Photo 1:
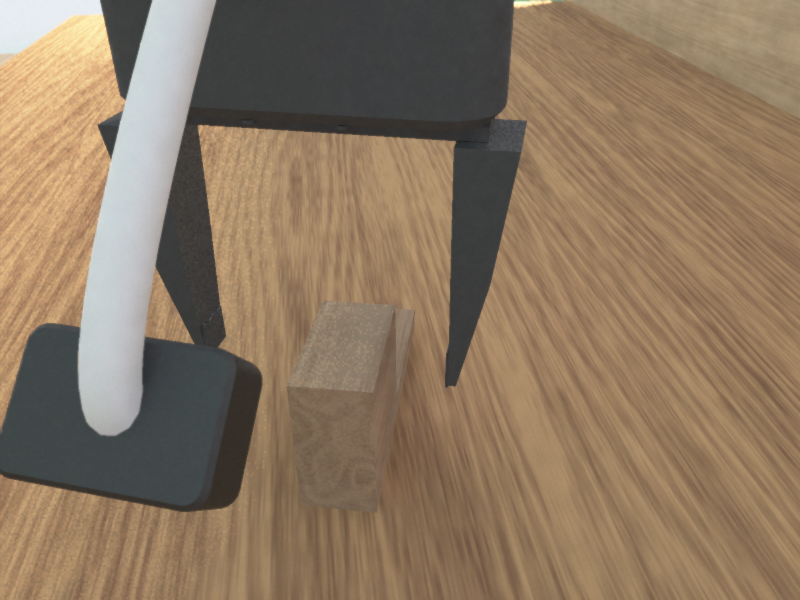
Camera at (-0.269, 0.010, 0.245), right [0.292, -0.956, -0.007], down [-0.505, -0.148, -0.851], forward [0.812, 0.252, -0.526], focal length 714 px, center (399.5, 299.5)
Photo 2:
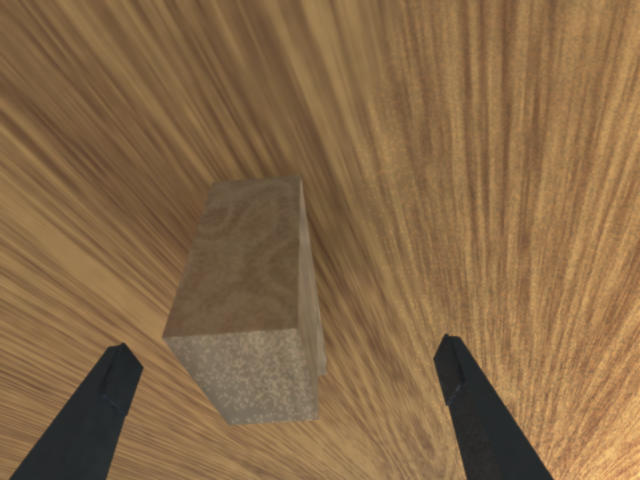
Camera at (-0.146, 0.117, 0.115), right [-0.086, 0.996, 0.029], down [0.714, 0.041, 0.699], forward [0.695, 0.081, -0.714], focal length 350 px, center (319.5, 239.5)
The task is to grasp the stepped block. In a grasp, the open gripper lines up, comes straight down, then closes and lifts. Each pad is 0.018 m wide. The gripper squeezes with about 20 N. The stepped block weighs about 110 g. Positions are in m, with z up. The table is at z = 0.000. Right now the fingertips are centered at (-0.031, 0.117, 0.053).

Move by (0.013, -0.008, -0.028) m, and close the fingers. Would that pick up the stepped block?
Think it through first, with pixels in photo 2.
Open fingertips: (147, 309) and (394, 303)
Their height above the table: 0.025 m
Way in: clear.
The fingers overlap it by 0.042 m from their tips.
Width at the pads: 0.035 m
Once gripped, the pads press on it head-on.
Weight: about 110 g
Center of mass: (272, 308), 0.003 m horizontally from the middle of where it's gripped
The pads can hold that.
Answer: Yes.
